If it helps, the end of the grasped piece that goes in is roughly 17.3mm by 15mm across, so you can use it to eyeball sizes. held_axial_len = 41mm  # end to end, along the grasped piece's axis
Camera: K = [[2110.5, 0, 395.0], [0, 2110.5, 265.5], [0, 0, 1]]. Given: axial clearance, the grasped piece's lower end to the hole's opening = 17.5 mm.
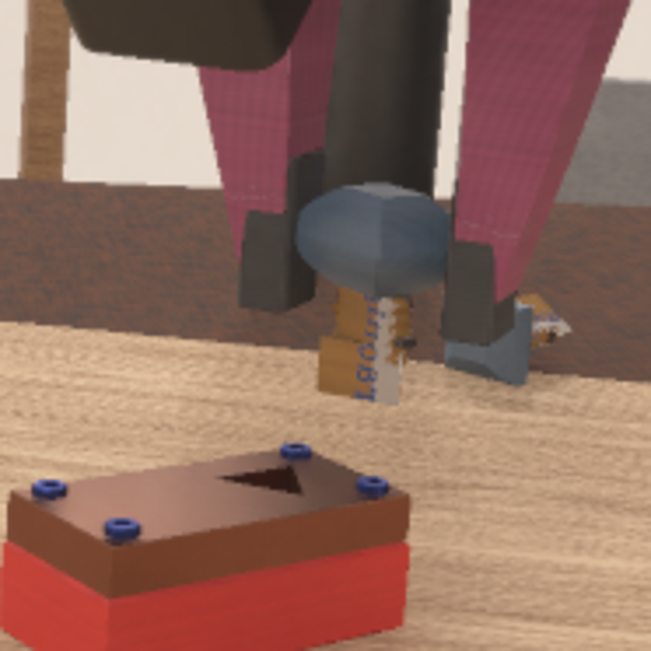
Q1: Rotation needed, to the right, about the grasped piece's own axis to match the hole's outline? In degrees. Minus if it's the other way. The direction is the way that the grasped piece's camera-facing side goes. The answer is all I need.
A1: 1
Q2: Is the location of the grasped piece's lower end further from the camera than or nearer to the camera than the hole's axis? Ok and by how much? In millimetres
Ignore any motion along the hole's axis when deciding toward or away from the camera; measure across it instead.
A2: Can't tell exactly from this view: somewhere between 3.0 mm nearer and 7.0 mm further. A closer look or another angle would help.
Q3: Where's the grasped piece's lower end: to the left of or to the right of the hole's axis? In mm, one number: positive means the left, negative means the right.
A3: -17.5
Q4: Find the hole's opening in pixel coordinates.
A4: (270, 479)
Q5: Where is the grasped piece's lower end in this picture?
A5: (366, 394)
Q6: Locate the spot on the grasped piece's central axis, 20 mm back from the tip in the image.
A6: (375, 295)
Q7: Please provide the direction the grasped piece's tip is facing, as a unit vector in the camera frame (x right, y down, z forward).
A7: [-0.09, 0.97, 0.20]
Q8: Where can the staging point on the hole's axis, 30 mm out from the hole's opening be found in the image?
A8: (281, 331)
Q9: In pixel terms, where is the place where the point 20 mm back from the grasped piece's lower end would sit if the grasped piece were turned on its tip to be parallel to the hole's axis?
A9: (374, 295)
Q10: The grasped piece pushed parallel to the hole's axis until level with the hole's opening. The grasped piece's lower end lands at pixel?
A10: (359, 479)
